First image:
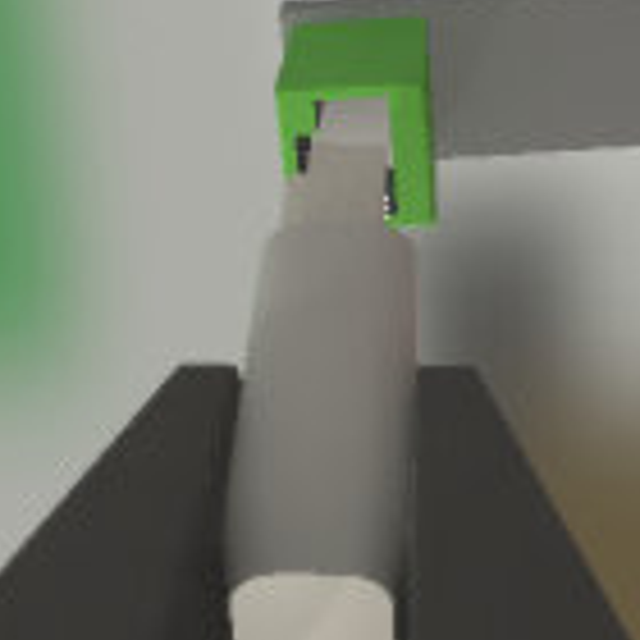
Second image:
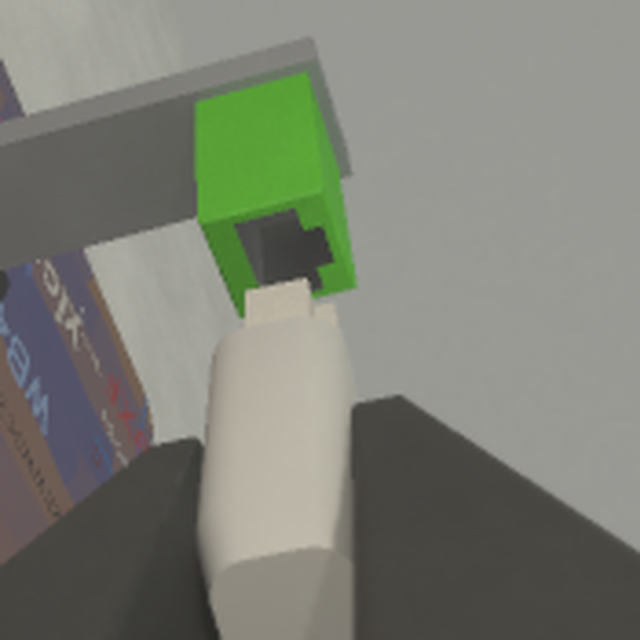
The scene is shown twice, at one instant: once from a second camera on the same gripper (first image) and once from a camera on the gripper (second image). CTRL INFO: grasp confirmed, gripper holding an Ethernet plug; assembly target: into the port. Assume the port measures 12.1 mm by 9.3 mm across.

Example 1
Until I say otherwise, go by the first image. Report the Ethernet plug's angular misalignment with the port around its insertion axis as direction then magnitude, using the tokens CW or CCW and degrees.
CW 4
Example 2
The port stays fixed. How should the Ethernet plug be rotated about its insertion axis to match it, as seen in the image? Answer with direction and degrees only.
counterclockwise 4 degrees
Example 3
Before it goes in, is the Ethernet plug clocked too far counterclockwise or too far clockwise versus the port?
clockwise
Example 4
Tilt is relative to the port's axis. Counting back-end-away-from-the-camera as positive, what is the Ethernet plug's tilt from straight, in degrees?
16 degrees
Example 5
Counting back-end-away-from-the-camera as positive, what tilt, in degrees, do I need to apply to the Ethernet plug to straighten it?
-16 degrees
